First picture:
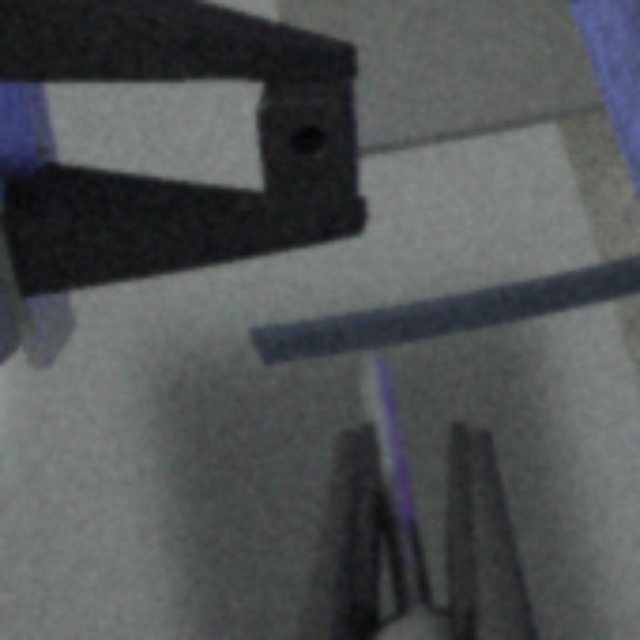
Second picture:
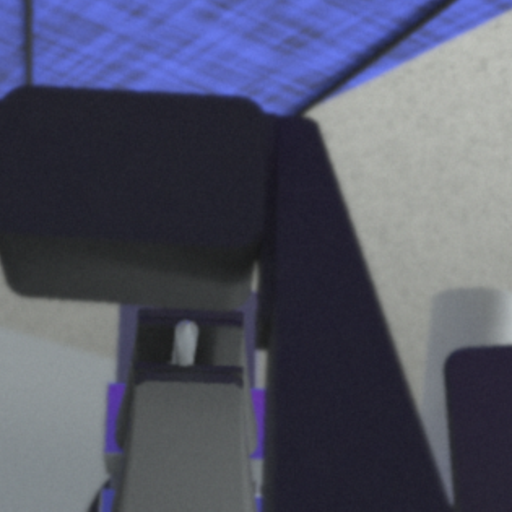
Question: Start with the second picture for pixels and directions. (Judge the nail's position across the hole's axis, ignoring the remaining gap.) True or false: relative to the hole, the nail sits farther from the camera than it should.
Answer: True
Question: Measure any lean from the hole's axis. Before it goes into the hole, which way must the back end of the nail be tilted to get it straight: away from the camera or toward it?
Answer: The back end must be tilted 6° toward the camera.
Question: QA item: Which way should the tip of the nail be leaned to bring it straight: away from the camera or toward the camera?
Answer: The tip should be leaned 6° away from the camera.
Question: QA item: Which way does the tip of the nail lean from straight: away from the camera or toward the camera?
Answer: The tip leans 6° toward the camera.
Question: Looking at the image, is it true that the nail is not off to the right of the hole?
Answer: No
